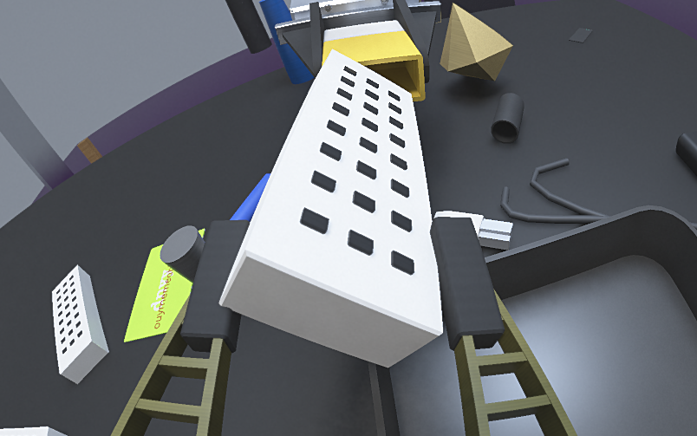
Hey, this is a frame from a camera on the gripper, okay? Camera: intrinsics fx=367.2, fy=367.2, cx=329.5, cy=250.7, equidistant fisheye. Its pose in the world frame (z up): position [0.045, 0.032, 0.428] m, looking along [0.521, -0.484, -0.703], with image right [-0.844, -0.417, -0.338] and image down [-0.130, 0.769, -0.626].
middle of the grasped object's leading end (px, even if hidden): [362, 86]
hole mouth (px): [375, 83]
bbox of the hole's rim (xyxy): [327, 59, 420, 107]
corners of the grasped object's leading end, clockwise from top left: [332, 50], [409, 93], [388, 121], [315, 81]
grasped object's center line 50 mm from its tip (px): [354, 142]
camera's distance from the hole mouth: 16.2 cm
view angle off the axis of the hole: 24°
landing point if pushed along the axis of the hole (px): [361, 83]
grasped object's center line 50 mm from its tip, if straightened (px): [373, 151]
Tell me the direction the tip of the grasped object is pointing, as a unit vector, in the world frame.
[0.35, -0.93, -0.08]
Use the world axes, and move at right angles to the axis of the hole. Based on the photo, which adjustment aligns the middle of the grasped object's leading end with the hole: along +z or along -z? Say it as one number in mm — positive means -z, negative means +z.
1.8
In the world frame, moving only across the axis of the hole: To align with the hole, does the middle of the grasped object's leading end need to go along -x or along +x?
-x
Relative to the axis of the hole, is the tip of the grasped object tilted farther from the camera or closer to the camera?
farther
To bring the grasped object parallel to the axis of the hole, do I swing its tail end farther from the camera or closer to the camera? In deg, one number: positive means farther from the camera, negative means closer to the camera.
5
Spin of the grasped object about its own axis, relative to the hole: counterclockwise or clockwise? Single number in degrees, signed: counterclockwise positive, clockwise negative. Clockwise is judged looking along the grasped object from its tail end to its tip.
-38
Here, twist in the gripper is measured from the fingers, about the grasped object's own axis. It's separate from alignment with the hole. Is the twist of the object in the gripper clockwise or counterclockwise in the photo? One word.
clockwise
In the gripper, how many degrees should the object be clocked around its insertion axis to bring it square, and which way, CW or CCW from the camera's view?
30° CCW
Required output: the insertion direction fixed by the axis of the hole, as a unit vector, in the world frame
[0.44, -0.90, 0.01]
